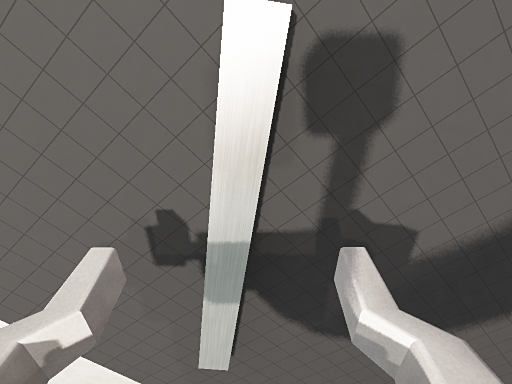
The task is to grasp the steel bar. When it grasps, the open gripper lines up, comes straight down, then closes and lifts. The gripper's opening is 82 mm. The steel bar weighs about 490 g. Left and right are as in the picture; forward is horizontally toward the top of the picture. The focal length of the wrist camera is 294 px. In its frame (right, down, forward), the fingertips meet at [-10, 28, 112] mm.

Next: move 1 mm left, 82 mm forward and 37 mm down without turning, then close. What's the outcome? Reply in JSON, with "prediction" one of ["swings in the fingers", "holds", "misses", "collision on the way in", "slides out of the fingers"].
{"prediction": "swings in the fingers"}

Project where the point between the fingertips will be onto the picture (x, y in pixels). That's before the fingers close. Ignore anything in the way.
[223, 9]

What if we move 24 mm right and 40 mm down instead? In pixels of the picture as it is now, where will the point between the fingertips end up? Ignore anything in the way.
[283, 204]

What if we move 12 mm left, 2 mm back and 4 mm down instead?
[200, 261]

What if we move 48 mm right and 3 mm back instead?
[352, 270]

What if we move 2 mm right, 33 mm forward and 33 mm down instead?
[235, 149]

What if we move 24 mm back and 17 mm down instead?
[234, 274]

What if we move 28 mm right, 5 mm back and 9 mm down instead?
[299, 257]
